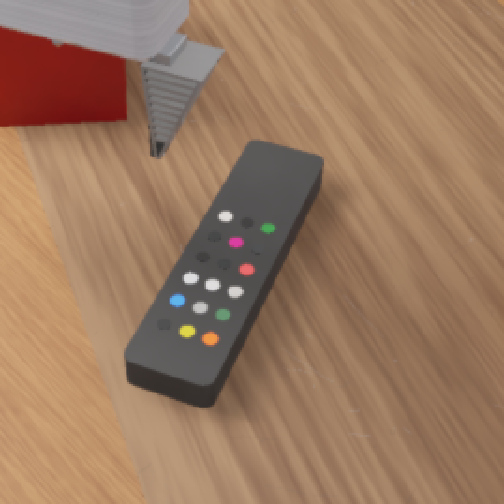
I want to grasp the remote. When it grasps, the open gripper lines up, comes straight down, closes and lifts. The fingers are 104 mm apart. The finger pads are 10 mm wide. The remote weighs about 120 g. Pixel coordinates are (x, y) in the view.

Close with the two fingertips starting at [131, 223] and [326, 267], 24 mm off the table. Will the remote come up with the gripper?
No.
